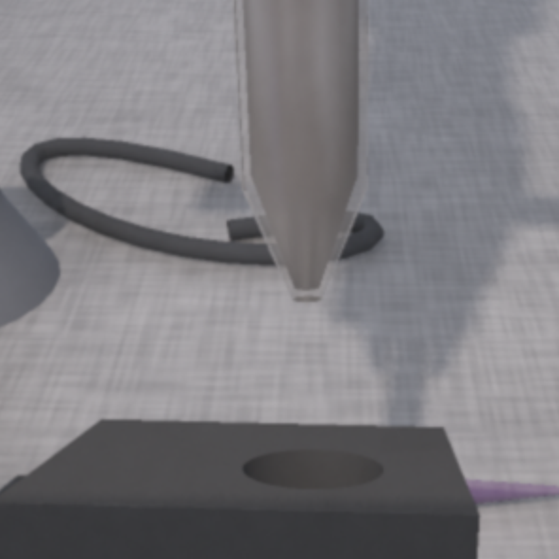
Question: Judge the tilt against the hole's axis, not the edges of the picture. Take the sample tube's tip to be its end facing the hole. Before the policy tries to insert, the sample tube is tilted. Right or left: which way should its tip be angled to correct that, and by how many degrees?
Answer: Left, 2 degrees
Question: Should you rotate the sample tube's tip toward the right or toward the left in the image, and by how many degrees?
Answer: Toward the left, 2°
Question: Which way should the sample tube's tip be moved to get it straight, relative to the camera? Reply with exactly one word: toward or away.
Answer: toward
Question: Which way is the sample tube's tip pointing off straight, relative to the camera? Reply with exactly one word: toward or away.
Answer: away
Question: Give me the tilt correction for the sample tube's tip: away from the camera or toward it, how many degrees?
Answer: Toward the camera, 8°
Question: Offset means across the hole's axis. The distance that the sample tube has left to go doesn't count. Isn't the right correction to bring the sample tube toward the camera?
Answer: No
